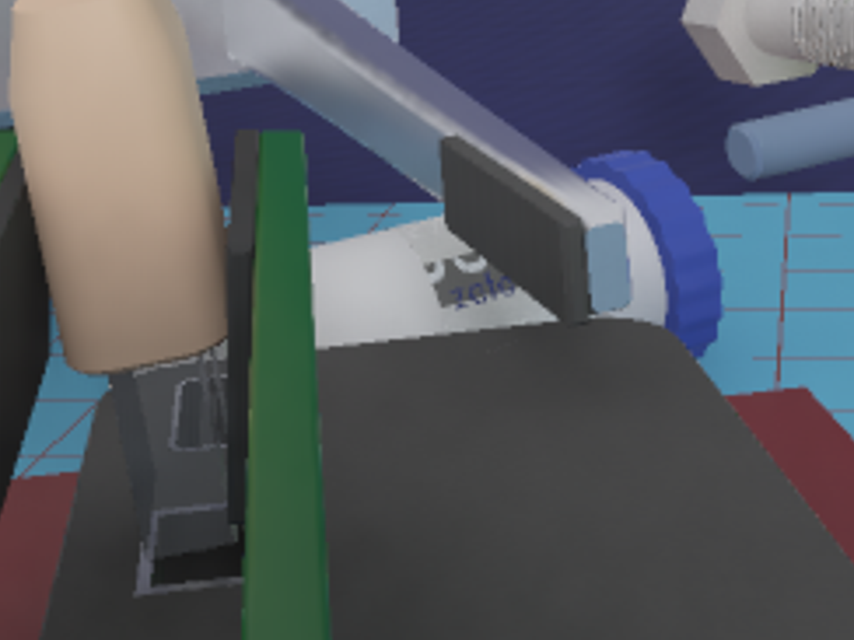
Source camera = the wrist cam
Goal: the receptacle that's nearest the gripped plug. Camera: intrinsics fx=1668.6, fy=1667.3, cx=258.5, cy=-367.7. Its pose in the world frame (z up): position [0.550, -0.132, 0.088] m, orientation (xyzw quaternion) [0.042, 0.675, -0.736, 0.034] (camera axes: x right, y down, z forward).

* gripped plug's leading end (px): (194, 509)
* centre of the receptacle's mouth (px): (199, 545)
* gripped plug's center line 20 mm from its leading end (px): (141, 257)
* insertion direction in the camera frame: [0.11, 0.99, -0.09]
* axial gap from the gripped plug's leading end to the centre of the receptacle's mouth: 2.6 mm
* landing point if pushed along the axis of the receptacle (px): (198, 545)
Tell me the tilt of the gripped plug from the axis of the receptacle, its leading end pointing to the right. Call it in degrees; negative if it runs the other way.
6
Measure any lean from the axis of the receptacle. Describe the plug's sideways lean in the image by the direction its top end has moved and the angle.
Left, 6°
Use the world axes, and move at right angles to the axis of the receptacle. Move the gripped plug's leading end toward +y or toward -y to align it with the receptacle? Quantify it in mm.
0.0 mm
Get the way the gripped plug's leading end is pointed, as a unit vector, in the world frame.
[-0.09, -0.12, -0.99]
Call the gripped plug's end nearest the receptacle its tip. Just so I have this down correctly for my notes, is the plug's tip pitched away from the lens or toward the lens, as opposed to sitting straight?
Away
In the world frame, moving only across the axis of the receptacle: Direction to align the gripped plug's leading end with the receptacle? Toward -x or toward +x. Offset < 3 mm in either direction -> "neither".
neither
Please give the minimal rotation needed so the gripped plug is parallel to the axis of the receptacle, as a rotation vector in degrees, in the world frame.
[7, -5, 0]
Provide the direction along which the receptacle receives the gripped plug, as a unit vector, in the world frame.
[0.00, 0.00, -1.00]
